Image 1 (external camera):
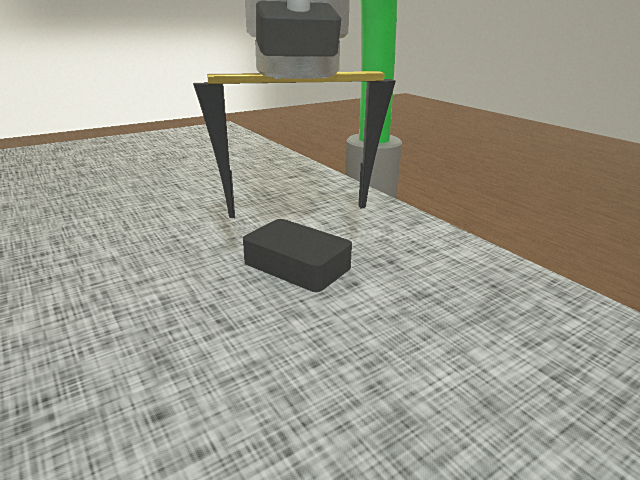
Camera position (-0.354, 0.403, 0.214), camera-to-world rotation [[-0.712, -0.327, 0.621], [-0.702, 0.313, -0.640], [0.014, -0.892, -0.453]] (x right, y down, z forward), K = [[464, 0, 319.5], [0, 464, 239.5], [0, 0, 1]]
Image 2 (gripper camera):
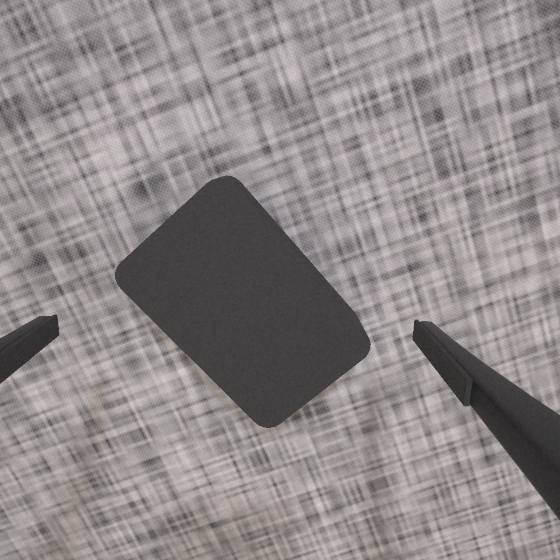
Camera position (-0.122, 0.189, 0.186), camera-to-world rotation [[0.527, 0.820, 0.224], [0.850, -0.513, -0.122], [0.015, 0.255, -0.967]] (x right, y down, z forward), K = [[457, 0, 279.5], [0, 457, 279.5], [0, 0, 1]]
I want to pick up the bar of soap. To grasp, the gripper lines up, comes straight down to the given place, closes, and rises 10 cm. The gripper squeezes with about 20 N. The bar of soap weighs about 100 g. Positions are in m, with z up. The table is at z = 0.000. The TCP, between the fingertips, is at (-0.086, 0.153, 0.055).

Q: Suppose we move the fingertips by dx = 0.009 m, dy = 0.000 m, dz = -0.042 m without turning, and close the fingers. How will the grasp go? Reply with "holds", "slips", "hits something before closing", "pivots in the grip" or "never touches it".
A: holds

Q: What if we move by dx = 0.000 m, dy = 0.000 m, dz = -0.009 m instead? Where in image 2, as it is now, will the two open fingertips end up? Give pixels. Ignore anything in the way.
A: (72, 314) and (404, 319)
